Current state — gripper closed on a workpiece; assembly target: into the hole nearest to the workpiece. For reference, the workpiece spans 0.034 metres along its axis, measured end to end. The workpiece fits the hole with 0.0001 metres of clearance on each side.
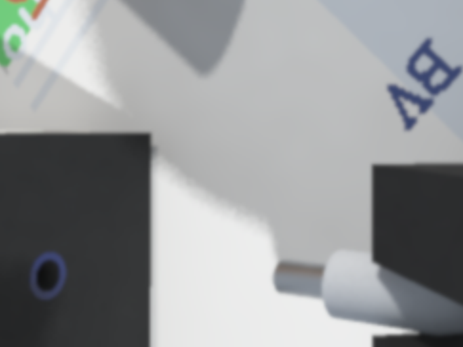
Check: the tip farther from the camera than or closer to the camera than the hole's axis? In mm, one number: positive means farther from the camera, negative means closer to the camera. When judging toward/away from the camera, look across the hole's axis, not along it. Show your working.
Tip at (278, 276), hole at (48, 275)
Gap along the axis ≈ 42.2 mm
Pushed straight in, it lands at (83, 253)
Its miss has a component of 31.2 px farther from the camera
Scale that way ≈ 4.03 px/mm
Offset = 31.2 / 4.03 = 7.7 mm
Answer: 7.7
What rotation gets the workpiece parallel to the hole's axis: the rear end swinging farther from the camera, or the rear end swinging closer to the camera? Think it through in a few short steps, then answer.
If it were straight, the workpiece would be seen about 59° from end-on
It's seen about 57° from end-on
Its rear end leans 59 - 57 = 2° closer to the camera, so its tip points farther from the camera
Answer: farther
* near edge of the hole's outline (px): (35, 274)
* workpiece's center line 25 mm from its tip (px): (426, 295)
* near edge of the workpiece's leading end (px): (271, 274)
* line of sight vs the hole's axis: 44 degrees
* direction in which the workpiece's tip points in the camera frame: [-0.82, 0.00, 0.57]
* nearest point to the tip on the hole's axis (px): (248, 304)
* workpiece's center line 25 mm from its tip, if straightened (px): (430, 293)
